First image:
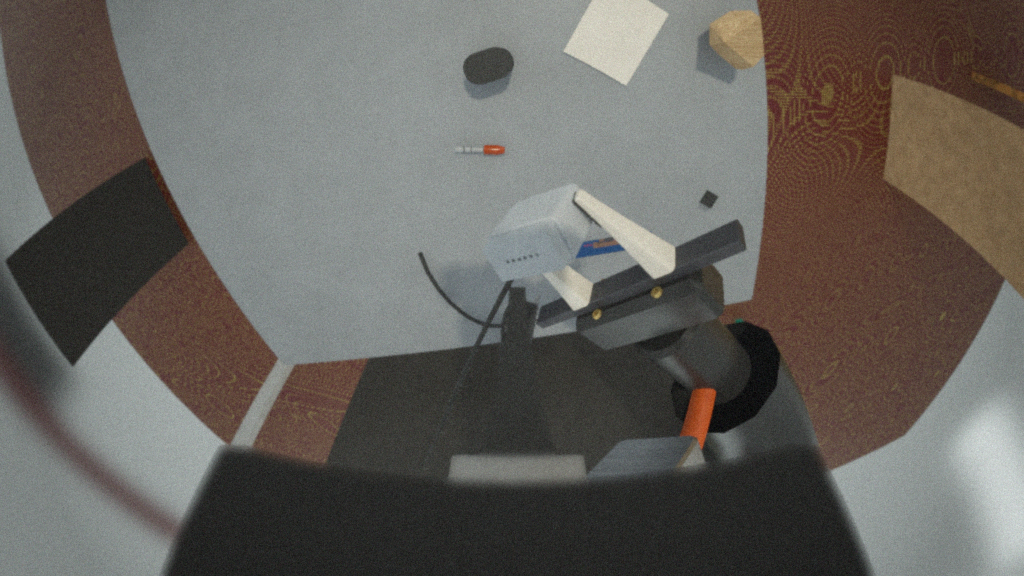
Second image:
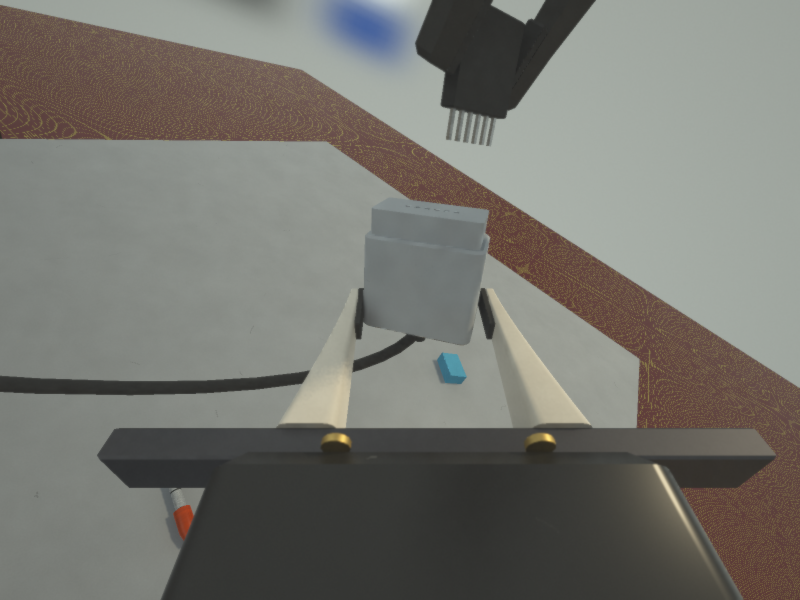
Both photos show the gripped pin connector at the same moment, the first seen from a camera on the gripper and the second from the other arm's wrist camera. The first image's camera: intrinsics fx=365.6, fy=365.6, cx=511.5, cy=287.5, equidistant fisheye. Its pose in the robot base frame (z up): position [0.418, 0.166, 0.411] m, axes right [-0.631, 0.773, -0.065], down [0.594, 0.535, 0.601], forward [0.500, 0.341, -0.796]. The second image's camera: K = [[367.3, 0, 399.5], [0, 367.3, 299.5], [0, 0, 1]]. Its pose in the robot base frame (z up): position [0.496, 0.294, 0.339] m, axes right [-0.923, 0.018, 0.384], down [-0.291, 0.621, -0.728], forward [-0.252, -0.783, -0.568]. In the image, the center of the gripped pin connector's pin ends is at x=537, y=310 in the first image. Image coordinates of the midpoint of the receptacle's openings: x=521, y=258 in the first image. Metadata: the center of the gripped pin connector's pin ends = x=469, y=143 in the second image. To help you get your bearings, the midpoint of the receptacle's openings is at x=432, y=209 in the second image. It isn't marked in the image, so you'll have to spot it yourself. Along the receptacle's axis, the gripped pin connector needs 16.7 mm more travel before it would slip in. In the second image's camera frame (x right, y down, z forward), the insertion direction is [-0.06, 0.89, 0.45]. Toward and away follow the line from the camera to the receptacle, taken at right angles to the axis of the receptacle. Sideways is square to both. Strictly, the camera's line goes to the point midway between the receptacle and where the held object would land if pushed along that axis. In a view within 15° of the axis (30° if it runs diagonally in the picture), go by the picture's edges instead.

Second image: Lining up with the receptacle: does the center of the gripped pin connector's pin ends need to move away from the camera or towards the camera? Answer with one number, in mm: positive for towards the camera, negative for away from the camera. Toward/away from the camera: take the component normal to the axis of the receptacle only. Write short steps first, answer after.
The second image: tip at x=469, y=143, receptacle at x=432, y=209
The first image: tip at x=537, y=310, receptacle at x=521, y=258
Let g be the gap along the axis, d the offset away from the second image's camera, and s the offset to the right in the second image
s ≈ 6.7 mm
In the second image it looks 13.8 mm out along the axis: 0.98 g + 0.22 d - 0.01 s = 13.8
In the first image it looks 12.7 mm across the axis (right is positive): -0.91 d + 0.42 s = 12.7
Solving: g = 16.6 mm, d = -10.9 mm
=> -10.9
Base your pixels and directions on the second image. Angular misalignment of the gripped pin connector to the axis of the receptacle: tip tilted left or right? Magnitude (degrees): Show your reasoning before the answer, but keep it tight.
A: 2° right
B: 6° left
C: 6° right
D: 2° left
Tip at x=469, y=143
20 mm back along its center line: x=489, y=26
If it were straight, that would be at x=486, y=24
The difference has a component of 4.4 px right
At about 5.51 px/mm, that's 4.4 / 5.51 = 0.8 mm
Its rear end leans asin(0.8 / 20) = 2° that way, so its tip points left
=> D
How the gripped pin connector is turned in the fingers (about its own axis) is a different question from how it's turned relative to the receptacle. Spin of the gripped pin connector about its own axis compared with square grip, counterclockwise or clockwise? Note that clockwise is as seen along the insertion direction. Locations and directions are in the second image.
Clockwise
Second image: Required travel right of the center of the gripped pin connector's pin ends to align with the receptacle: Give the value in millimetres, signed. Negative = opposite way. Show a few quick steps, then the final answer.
Tip at x=469, y=143, receptacle at x=432, y=209
Gap along the axis ≈ 16.7 mm
Pushed straight in, it lands at x=458, y=222
Its miss has a component of 27.8 px right
Scale that way ≈ 4.17 px/mm
Offset = 27.8 / 4.17 = 6.7 mm
=> -6.7
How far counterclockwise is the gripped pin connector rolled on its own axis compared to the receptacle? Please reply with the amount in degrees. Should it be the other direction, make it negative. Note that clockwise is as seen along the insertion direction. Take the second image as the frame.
56
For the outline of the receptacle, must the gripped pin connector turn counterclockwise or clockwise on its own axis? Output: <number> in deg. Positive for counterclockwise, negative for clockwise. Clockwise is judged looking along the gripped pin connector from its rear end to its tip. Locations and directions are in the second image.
-56
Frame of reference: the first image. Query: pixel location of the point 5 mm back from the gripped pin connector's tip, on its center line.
x=530, y=320
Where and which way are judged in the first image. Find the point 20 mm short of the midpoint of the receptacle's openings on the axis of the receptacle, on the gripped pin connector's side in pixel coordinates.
x=496, y=297
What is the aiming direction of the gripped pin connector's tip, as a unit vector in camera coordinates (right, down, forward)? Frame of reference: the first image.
[0.43, -0.57, 0.70]
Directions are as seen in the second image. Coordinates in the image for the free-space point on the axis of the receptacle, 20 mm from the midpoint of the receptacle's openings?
x=441, y=122
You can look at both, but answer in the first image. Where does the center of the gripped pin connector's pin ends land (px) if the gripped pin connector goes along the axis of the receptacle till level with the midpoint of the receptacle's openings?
x=554, y=276
